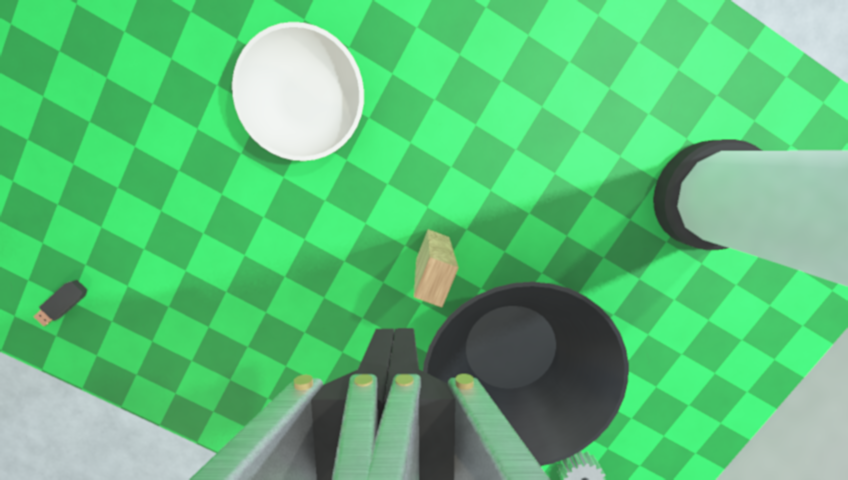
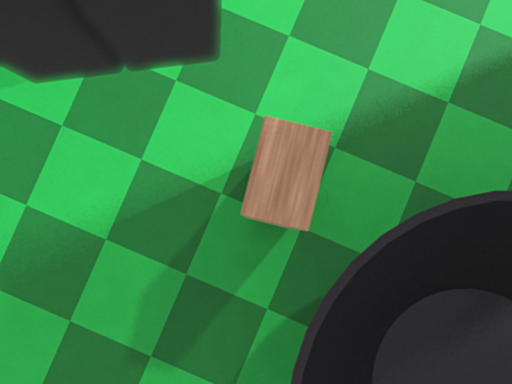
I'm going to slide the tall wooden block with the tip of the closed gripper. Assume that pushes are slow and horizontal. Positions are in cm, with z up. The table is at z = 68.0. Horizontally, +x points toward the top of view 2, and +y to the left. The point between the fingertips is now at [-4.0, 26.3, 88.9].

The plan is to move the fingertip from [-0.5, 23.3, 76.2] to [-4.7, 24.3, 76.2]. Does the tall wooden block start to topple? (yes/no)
yes

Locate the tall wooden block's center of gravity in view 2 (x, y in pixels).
[279, 184]
